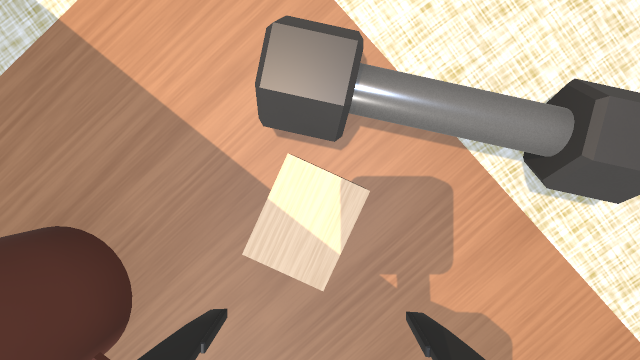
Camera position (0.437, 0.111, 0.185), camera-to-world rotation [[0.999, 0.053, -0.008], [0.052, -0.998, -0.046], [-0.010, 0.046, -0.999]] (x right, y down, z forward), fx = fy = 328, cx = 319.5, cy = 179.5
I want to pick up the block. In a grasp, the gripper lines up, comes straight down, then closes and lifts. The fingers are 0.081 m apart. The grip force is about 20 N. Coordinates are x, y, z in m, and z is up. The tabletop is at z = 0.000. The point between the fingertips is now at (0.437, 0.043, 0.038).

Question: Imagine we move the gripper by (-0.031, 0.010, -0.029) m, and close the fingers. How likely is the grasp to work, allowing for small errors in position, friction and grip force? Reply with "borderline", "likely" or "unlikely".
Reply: unlikely

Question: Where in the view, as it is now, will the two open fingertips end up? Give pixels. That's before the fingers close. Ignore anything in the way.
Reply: (187, 267) and (336, 269)
